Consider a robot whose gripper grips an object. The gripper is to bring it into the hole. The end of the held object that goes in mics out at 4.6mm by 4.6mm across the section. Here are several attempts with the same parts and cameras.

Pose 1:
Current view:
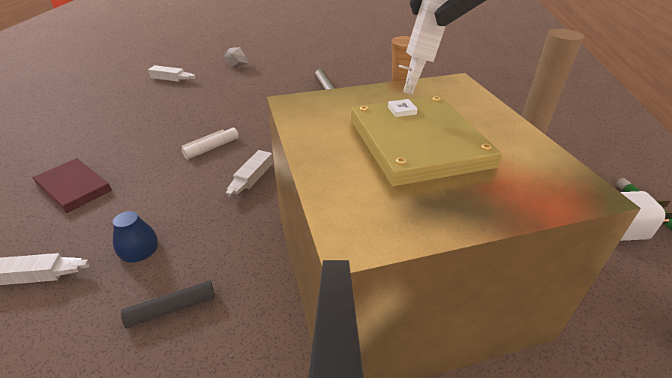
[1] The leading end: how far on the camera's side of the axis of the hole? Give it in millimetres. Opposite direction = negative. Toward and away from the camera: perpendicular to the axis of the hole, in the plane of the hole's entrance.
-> +3.0

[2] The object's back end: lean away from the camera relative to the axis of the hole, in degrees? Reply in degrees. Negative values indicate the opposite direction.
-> +15

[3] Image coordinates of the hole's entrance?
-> x=402, y=105

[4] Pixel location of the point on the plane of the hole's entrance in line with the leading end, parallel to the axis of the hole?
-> x=405, y=108

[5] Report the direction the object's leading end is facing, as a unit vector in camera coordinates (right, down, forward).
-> [-0.24, 0.87, 0.43]

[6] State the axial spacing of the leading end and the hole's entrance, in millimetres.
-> 9.0

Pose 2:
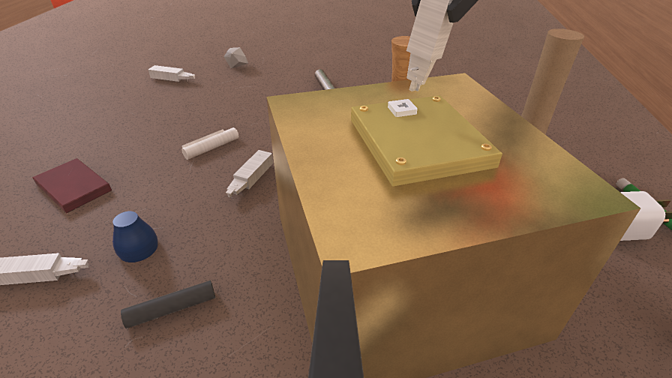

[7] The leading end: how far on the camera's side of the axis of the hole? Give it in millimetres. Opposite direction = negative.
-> +4.0

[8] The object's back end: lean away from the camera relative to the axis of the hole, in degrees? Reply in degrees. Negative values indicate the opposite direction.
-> +5

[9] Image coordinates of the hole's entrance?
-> x=402, y=105

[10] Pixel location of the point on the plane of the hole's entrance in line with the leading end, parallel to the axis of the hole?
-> x=410, y=109

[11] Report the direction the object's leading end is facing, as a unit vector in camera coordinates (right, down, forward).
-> [-0.18, 0.79, 0.58]

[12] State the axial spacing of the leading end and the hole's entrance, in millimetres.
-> 11.2

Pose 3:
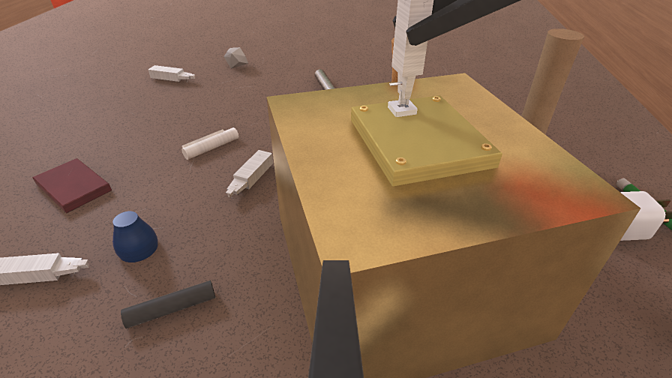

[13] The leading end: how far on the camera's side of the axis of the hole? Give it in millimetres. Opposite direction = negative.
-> 0.0

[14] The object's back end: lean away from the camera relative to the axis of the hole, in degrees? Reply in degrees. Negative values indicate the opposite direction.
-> 0

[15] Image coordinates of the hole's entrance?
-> x=402, y=105

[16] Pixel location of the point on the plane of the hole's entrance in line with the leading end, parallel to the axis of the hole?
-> x=402, y=105

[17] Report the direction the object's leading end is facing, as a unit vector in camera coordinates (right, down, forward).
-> [0.00, 0.78, 0.63]

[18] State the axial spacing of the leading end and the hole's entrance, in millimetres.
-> 1.2

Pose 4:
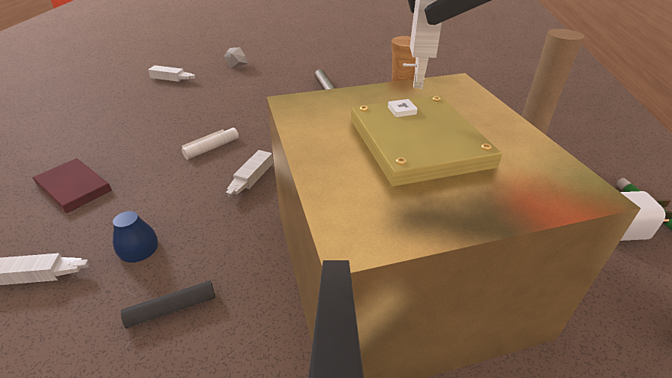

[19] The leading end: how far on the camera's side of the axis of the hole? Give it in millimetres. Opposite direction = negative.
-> +1.2

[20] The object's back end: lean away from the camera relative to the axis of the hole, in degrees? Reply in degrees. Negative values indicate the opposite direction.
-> 0

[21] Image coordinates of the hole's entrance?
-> x=402, y=105

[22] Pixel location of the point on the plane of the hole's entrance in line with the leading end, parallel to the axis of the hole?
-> x=414, y=107

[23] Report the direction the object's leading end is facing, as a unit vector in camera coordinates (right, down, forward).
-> [0.00, 0.78, 0.63]

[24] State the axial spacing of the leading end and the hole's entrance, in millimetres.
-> 11.6

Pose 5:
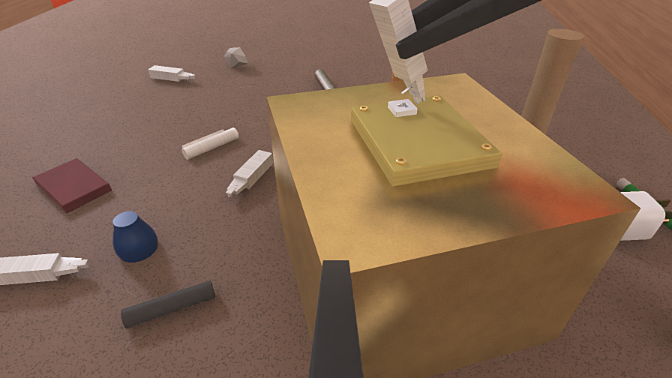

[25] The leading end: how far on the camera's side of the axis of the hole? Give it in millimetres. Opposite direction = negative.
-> -4.4

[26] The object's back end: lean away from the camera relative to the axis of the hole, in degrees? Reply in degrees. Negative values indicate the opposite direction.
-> -12

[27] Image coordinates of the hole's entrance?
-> x=402, y=105

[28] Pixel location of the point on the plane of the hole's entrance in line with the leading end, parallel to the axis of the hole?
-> x=419, y=103

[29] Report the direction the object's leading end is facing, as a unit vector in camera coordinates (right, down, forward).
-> [0.38, 0.63, 0.67]

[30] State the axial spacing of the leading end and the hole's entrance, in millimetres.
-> 1.1

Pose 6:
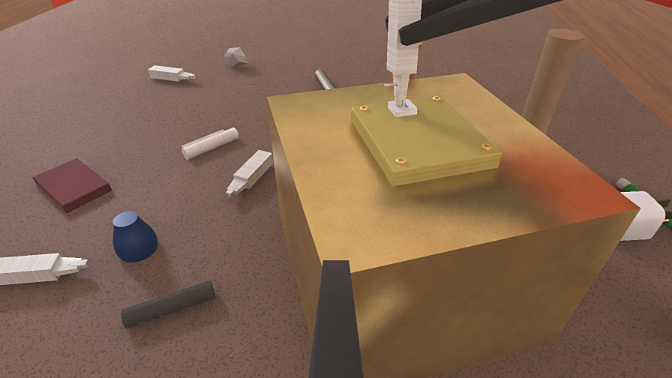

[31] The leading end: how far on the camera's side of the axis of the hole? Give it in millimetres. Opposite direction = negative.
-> +2.3

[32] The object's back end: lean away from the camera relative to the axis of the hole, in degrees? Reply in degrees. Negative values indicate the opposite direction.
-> +10

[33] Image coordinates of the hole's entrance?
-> x=402, y=105

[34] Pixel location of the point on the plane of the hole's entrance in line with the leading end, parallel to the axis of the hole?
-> x=399, y=107

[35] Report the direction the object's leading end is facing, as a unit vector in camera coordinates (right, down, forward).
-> [0.02, 0.87, 0.48]

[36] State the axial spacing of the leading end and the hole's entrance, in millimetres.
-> 0.6

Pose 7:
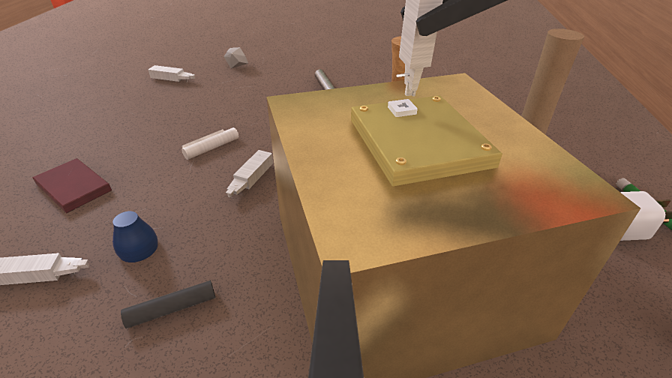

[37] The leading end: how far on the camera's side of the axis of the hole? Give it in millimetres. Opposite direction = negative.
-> 0.0

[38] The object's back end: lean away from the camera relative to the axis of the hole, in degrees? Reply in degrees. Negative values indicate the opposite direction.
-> -3

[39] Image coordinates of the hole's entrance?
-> x=402, y=105

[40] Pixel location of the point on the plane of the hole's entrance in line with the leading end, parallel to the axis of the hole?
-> x=407, y=105

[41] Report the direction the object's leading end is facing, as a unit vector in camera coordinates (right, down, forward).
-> [-0.01, 0.73, 0.68]

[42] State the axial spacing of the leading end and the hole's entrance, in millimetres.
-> 6.6

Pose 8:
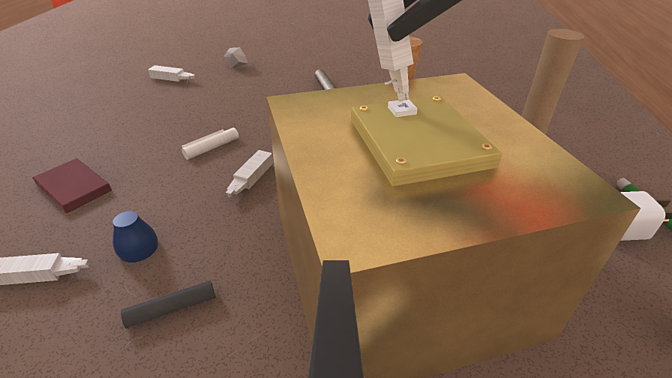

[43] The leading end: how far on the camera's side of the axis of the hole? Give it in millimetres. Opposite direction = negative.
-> 0.0

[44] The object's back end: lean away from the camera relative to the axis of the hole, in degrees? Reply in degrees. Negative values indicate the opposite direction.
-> +8

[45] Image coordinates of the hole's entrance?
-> x=402, y=105

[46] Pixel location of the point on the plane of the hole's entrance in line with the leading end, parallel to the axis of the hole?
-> x=402, y=105

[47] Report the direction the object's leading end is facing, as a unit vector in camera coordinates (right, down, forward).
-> [0.25, 0.85, 0.46]

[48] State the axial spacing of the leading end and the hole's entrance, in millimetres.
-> 3.1
